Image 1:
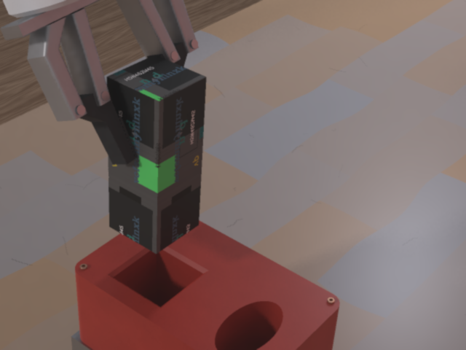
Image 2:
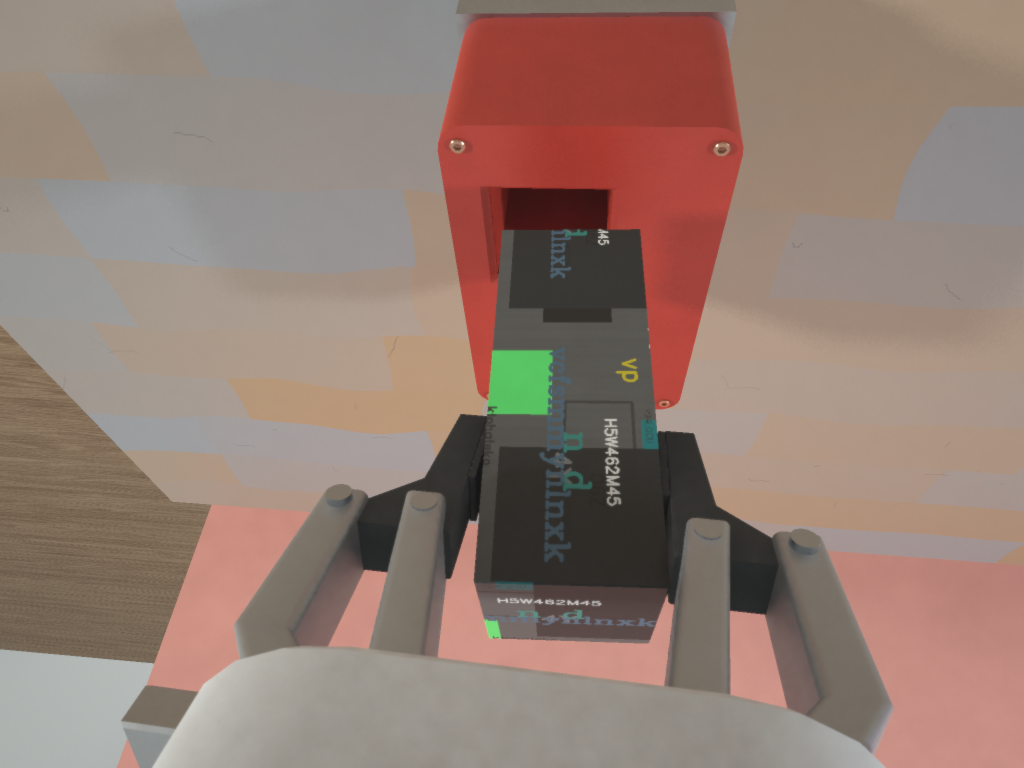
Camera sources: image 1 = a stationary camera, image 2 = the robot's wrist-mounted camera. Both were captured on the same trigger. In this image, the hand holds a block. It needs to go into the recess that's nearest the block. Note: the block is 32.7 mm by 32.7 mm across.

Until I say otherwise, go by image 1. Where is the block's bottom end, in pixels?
(154, 226)
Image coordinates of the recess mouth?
(158, 272)
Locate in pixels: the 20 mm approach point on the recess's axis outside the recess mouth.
(158, 243)
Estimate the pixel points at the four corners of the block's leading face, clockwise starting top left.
(109, 227), (152, 200), (198, 225), (156, 254)
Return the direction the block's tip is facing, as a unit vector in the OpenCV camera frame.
[-0.06, 0.83, 0.55]
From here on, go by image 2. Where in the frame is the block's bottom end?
(569, 277)
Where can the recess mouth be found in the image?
(550, 239)
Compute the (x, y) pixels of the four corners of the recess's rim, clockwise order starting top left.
(487, 192), (613, 194), (606, 282), (496, 278)
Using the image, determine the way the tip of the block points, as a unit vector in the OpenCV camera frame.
[0.05, -0.81, 0.58]
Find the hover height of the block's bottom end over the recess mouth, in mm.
22.6
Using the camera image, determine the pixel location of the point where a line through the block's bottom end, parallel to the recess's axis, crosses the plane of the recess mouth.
(573, 217)
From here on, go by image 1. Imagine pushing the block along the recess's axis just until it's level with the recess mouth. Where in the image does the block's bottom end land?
(154, 259)
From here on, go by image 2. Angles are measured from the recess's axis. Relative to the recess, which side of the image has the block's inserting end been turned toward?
Left
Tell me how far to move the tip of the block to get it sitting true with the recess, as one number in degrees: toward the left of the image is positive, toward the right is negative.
-2°
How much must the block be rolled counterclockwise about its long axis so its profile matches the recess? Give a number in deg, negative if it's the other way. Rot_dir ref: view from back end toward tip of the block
0
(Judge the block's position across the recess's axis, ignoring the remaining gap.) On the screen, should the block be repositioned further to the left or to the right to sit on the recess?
It should be repositioned further to the left.
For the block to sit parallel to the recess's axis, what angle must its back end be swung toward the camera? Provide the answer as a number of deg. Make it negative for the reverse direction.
-1
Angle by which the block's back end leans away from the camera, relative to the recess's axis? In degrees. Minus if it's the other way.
-1
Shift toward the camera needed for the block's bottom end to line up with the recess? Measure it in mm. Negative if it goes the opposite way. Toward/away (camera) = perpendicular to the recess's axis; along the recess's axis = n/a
-8.9
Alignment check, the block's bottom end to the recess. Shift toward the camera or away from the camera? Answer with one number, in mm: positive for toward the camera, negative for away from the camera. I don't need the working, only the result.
-8.9
